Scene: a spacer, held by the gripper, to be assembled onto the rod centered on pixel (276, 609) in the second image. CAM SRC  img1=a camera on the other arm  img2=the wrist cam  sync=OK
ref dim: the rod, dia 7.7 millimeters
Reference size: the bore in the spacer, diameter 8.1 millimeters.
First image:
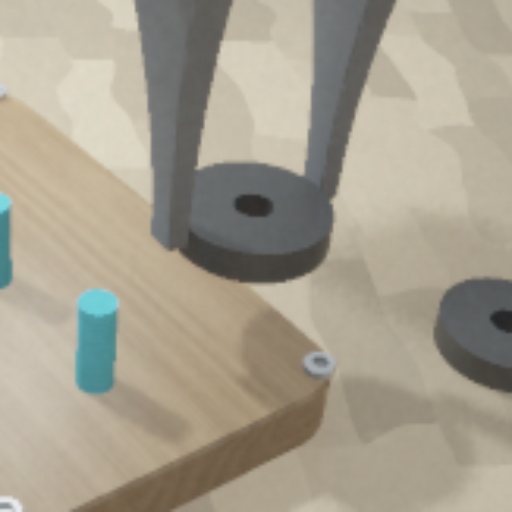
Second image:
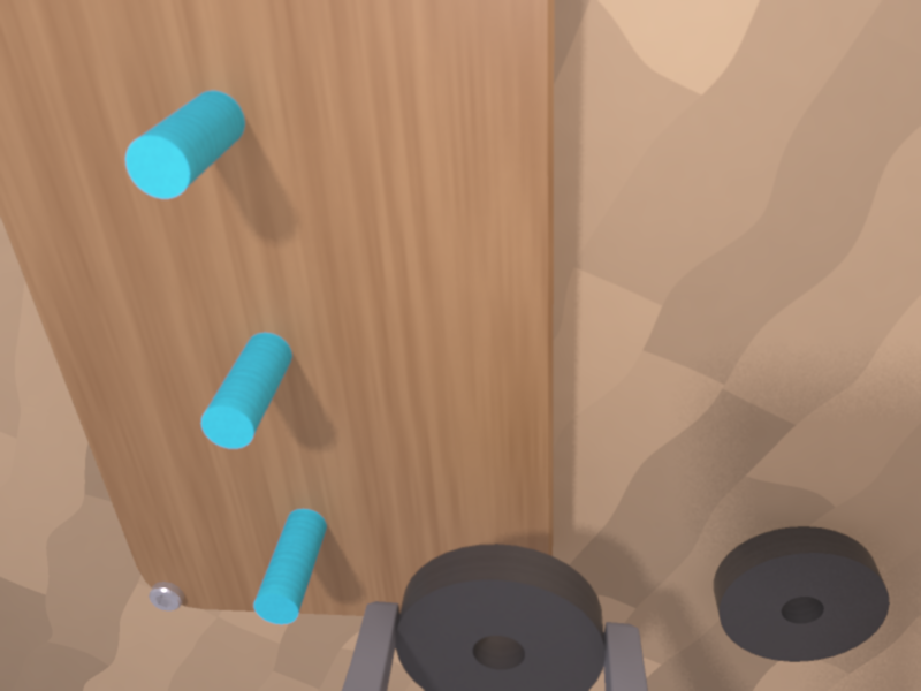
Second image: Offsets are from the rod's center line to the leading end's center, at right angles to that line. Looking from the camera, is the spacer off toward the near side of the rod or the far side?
Near side
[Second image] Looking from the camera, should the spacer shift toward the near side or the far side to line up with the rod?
Far side
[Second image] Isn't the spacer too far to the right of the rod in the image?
Yes
